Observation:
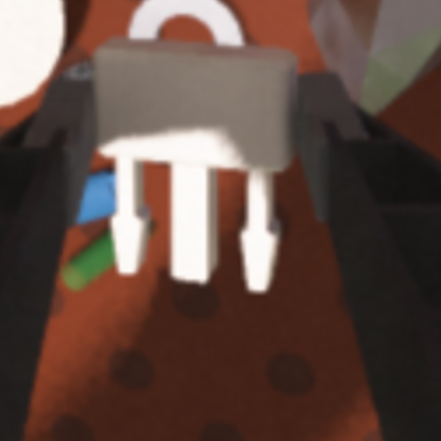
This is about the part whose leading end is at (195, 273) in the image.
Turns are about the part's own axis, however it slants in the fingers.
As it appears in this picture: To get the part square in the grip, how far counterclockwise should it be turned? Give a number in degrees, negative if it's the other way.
+16
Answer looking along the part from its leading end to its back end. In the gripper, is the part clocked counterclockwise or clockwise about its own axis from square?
counterclockwise
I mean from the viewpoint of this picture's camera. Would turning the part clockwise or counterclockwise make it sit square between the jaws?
counterclockwise
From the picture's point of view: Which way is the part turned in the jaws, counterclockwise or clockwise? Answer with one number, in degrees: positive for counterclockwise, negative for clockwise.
-16
